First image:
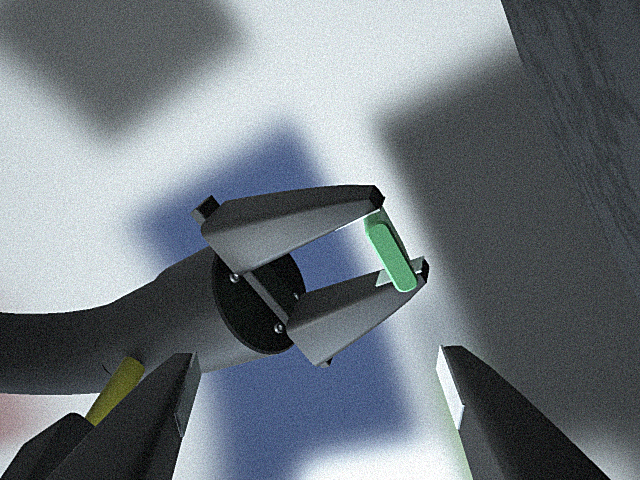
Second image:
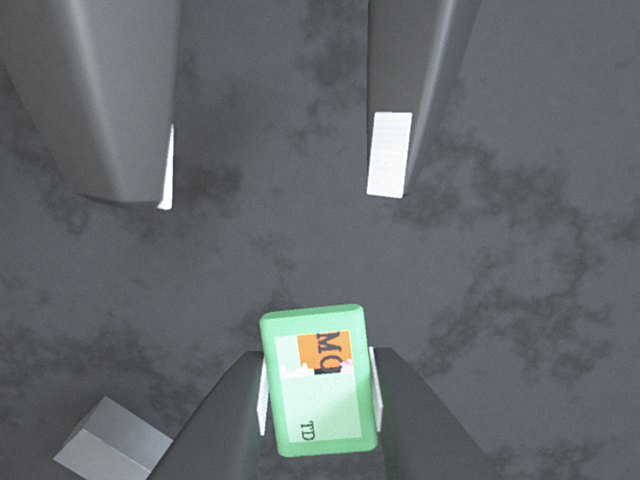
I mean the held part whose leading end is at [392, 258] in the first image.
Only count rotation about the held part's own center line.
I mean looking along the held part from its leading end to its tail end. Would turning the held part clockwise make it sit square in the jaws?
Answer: No
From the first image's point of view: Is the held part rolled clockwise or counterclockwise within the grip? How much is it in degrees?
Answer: Clockwise, 4°
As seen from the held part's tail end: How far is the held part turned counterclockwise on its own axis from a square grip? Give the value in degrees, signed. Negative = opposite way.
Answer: 4
